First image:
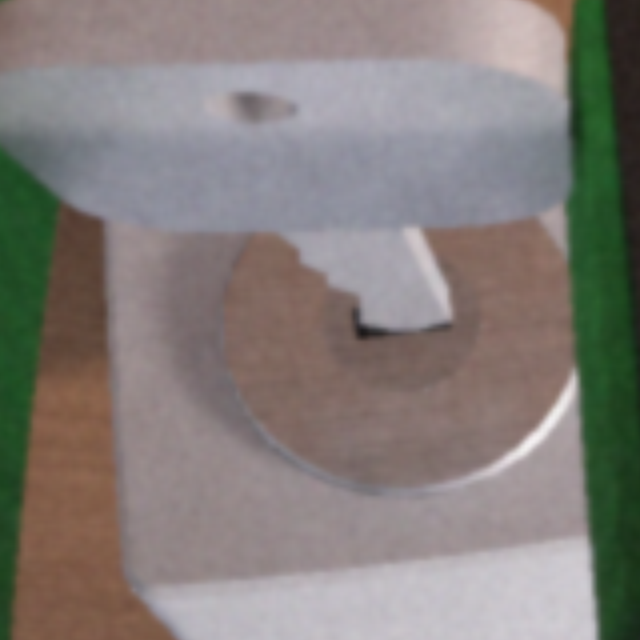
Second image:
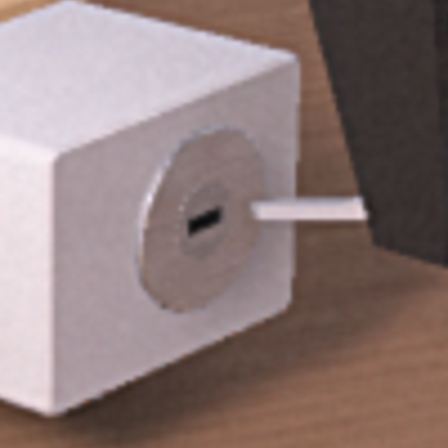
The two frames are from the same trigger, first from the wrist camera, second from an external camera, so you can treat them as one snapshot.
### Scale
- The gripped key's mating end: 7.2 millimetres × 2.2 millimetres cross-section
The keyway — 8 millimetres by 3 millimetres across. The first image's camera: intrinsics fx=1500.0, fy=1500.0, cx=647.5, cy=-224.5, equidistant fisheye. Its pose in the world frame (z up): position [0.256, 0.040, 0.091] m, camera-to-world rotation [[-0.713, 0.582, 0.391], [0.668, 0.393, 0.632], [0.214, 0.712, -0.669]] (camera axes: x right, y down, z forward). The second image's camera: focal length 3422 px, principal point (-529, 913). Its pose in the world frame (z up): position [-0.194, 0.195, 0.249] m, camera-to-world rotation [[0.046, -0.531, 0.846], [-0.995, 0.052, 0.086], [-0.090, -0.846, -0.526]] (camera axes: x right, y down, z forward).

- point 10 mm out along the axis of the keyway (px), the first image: (396, 267)
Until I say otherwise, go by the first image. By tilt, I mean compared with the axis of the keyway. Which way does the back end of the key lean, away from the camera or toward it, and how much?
Toward the camera, 12 degrees.
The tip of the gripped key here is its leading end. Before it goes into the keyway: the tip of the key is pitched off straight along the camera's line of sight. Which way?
Away from the lens
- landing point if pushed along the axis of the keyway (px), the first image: (410, 366)
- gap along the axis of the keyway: 10.6 mm
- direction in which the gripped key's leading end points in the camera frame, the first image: [-0.03, 0.52, 0.85]
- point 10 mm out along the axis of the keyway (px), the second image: (252, 235)
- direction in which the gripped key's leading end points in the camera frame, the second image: [-0.67, -0.13, 0.73]
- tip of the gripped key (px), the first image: (405, 315)
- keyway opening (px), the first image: (401, 318)
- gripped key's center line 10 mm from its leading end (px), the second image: (309, 209)
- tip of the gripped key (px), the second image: (255, 210)
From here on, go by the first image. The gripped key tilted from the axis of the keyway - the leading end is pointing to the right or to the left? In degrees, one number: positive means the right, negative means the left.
+6
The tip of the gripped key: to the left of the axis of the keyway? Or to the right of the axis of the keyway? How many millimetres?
0.3 mm right
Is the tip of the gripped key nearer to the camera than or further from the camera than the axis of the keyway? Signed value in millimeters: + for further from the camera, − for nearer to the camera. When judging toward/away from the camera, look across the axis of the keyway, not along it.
-4.4
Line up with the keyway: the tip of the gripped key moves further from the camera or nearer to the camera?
further
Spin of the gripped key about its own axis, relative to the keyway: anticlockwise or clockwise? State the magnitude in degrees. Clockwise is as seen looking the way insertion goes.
7° clockwise
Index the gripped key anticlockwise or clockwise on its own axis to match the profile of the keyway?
anticlockwise
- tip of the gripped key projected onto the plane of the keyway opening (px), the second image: (204, 195)
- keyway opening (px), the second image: (204, 221)
